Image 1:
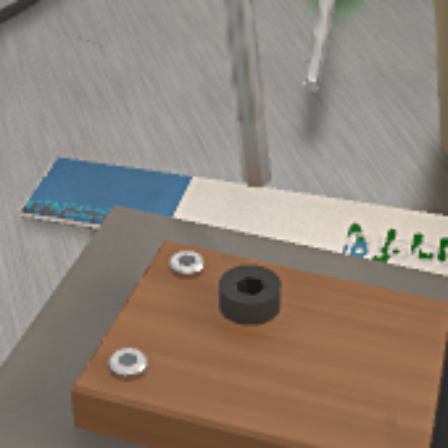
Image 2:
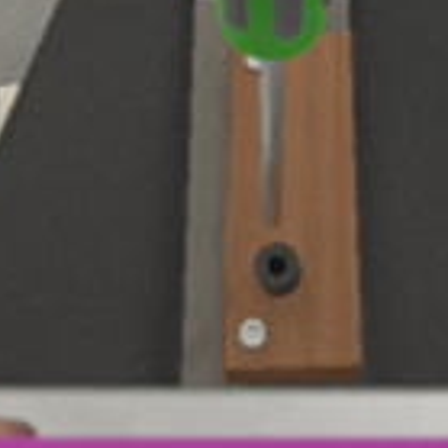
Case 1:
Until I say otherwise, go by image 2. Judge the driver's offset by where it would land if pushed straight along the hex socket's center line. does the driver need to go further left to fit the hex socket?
yes
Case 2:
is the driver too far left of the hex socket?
no
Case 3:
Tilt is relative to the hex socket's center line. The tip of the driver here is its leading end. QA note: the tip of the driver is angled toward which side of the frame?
Left
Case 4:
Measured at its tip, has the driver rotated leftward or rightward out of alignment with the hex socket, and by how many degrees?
Leftward, 5.8°
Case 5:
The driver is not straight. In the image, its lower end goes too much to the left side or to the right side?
left
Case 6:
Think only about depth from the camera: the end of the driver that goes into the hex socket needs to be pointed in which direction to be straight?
Toward the camera
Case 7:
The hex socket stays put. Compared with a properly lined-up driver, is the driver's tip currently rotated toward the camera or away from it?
The tip is rotated 6.2° away from the camera.
